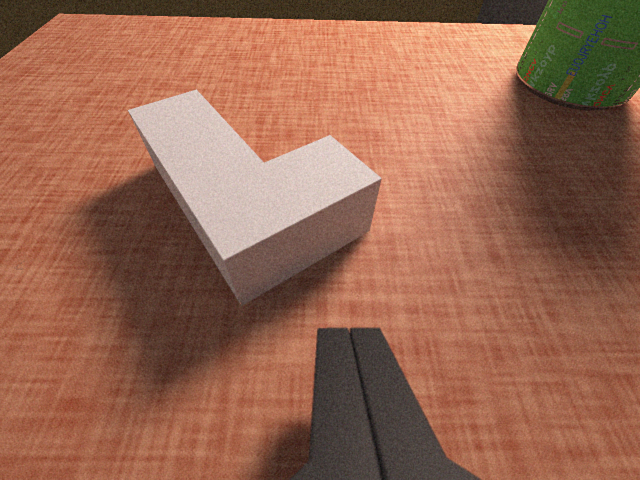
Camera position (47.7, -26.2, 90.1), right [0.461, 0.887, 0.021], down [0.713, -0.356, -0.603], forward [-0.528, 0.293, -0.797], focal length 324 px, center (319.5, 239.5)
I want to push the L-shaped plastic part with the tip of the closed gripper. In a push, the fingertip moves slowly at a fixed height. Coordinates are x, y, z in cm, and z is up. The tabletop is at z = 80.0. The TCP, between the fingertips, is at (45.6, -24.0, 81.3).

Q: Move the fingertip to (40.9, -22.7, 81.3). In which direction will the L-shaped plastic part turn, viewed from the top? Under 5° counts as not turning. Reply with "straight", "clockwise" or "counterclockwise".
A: counterclockwise

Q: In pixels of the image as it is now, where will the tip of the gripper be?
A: (312, 218)

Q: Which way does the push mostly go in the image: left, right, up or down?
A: up

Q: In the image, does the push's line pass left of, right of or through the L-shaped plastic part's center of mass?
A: Right of it
